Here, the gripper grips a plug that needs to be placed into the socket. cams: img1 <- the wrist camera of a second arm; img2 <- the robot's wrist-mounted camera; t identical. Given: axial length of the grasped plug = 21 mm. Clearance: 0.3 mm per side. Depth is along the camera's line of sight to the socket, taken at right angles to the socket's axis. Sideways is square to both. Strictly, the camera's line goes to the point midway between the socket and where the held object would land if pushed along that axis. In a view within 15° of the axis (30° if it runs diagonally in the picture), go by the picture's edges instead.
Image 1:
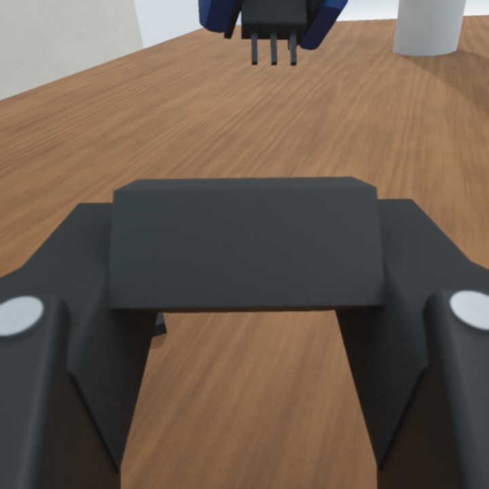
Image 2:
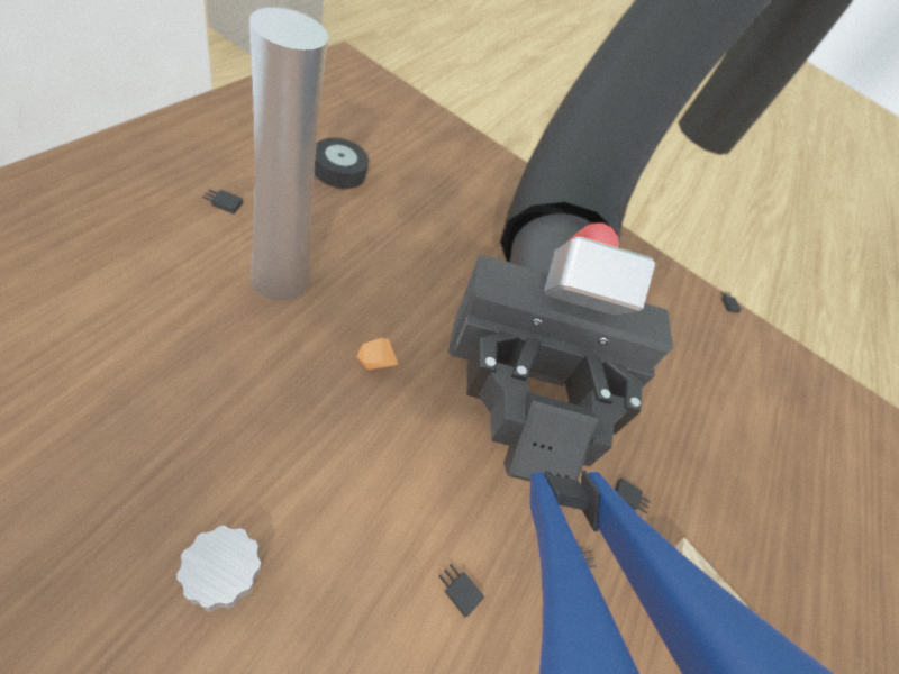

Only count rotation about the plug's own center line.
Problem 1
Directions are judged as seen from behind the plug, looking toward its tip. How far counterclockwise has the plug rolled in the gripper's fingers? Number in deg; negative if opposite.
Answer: -13
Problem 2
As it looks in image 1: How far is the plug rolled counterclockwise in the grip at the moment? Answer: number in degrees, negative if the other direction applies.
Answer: 13
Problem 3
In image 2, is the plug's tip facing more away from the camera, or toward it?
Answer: away
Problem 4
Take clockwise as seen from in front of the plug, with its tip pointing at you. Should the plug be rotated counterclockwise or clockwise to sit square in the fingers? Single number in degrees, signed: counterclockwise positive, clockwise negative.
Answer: -13
